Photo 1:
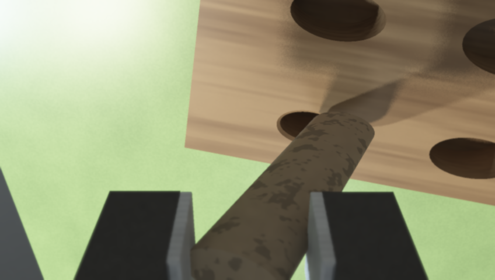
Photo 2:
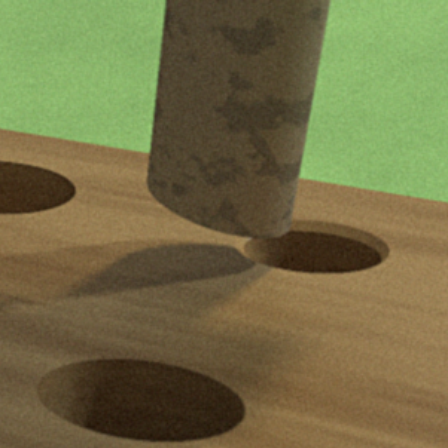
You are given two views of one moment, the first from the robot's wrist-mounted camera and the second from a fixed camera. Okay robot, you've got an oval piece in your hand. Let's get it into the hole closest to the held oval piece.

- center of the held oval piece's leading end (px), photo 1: [342, 128]
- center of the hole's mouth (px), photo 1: [309, 128]
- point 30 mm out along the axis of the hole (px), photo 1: [310, 184]
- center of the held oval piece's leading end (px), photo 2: [218, 203]
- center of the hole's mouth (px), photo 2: [310, 246]
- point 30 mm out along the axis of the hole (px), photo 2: [278, 12]
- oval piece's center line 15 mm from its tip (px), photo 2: [232, 101]
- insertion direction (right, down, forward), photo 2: [0.14, 0.84, 0.52]
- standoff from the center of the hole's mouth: 7.5 mm
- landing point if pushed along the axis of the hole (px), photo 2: [227, 257]
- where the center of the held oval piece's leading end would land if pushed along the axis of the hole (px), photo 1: [341, 116]
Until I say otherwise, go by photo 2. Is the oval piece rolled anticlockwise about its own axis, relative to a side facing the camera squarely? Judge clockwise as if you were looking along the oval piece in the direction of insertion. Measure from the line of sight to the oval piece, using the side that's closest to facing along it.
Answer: no
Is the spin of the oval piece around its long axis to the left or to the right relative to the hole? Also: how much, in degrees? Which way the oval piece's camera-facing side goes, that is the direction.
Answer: 9° right
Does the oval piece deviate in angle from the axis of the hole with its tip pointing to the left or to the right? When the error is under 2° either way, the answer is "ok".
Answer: left
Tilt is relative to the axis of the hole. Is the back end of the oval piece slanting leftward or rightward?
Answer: It slants rightward.
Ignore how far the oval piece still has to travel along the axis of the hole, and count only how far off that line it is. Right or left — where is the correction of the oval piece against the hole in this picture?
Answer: Right
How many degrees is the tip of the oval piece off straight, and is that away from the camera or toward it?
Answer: 14°, away from the camera
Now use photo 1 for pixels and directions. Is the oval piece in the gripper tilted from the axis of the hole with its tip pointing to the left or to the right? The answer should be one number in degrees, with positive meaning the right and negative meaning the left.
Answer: 18
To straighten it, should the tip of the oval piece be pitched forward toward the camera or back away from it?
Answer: The tip should be pitched forward toward the camera.
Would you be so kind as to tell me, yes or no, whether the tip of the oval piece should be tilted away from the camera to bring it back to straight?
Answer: No
